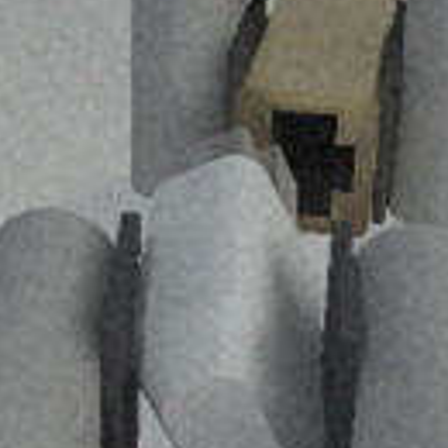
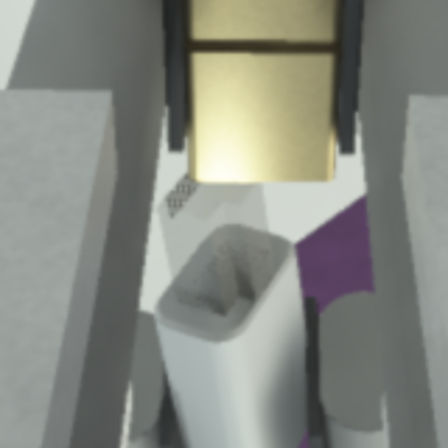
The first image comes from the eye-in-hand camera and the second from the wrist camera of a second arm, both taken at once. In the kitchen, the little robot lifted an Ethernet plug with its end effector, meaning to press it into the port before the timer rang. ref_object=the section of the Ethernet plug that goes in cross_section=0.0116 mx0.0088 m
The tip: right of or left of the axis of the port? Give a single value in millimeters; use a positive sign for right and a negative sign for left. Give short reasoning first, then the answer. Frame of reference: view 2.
Tip at (207, 179), port at (261, 134)
Gap along the axis ≈ 6.4 mm
Pushed straight in, it lands at (207, 133)
Its miss has a component of 54.8 px left
Scale that way ≈ 9.08 px/mm
Offset = 54.8 / 9.08 = 6.0 mm
Answer: -6.0

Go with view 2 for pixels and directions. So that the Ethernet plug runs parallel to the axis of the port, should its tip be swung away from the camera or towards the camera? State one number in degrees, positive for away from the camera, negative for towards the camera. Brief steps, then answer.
Tip at (207, 179)
30 mm back along its center line: (240, 363)
If it were straight, that would be at (210, 366)
The difference has a component of 1.0 px away from the camera
At about 6.18 px/mm, that's 1.0 / 6.18 = 0.2 mm
Its back end leans asin(0.2 / 30) = 0° that way
Answer: 0

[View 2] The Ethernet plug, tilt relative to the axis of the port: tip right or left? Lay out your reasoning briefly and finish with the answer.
Tip at (207, 179)
30 mm back along its center line: (240, 363)
If it were straight, that would be at (210, 366)
The difference has a component of 29.9 px right
At about 7.99 px/mm, that's 29.9 / 7.99 = 3.7 mm
Its back end leans asin(3.7 / 30) = 7° that way, so its tip points left
Answer: left

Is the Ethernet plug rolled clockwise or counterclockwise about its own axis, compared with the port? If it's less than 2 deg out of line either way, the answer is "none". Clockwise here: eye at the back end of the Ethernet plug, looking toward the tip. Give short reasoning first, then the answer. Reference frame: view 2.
Across its tip, its midline runs from (174, 170) to (241, 188)
Matched to the port, that would run from (169, 182) to (246, 176)
So it's rolled about 27° counterclockwise
Answer: counterclockwise

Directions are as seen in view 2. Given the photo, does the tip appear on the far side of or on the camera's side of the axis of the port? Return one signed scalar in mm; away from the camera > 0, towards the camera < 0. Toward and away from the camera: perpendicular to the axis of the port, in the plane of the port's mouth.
0.2

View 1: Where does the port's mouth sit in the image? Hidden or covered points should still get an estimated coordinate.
(301, 164)

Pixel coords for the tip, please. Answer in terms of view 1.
(238, 182)

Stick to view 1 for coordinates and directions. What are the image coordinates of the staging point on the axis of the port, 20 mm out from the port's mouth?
(279, 243)

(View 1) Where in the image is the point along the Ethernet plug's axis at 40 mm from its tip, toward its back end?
(229, 379)

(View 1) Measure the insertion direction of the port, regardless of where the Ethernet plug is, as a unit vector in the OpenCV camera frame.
[0.14, -0.51, 0.85]

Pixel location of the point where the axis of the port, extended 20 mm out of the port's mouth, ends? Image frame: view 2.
(260, 269)

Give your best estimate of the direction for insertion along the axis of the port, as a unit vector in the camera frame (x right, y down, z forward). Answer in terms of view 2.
[0.01, -0.86, -0.51]

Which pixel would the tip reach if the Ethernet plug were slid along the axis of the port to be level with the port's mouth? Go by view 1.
(247, 159)
